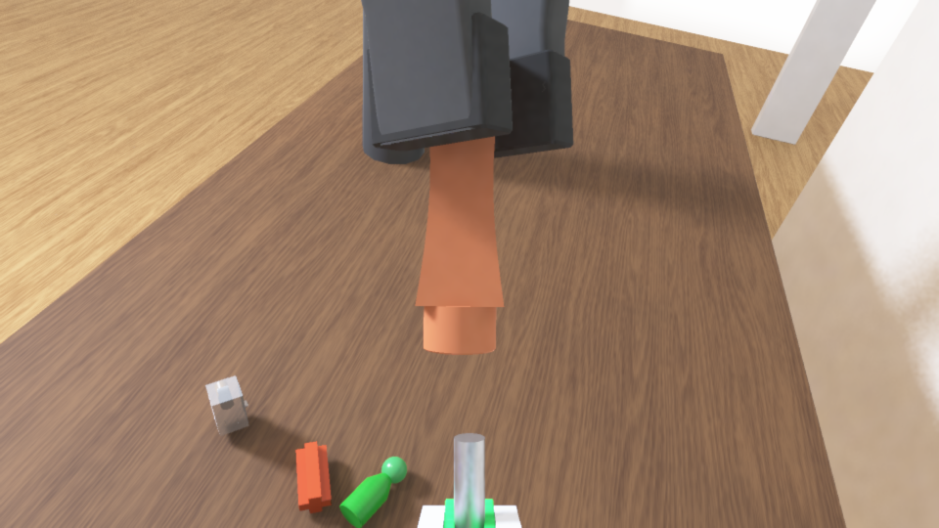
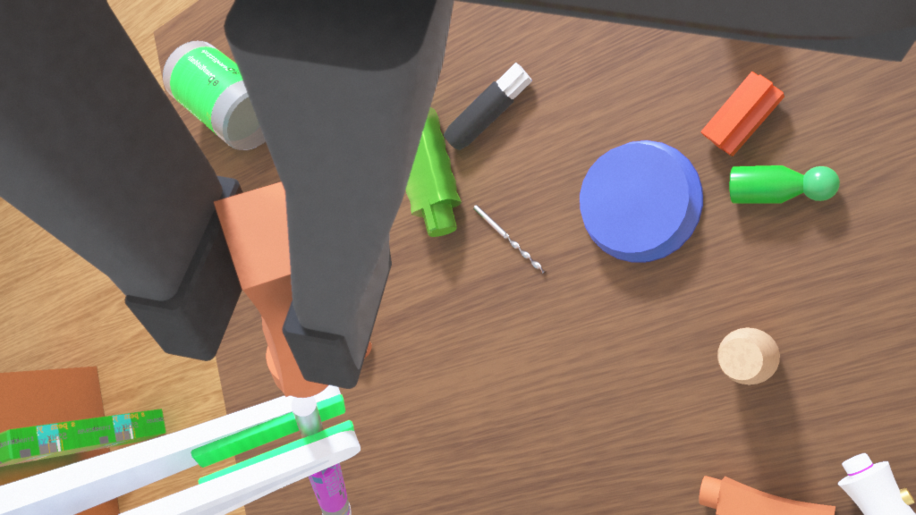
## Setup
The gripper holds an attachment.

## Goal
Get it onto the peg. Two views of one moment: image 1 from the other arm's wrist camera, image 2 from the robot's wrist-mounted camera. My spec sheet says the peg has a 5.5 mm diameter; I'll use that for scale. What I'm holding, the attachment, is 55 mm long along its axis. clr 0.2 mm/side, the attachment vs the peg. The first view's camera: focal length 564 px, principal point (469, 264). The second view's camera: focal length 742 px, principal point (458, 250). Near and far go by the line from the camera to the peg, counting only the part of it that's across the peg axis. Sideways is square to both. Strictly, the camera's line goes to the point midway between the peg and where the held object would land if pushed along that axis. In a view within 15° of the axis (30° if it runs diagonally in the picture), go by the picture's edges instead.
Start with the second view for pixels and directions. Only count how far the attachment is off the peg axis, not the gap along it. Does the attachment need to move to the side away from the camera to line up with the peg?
No
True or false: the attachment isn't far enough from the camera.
False
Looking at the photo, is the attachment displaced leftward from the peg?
No
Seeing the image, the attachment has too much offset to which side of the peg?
The right
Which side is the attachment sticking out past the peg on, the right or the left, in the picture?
right
